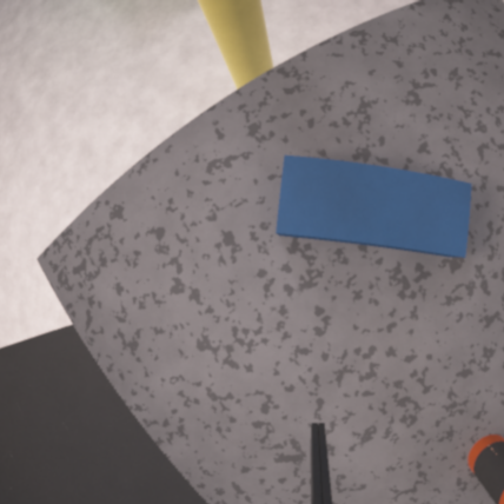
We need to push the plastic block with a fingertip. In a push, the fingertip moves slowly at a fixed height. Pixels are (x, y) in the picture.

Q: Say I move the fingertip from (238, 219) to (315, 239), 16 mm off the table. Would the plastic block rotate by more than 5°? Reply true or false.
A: true
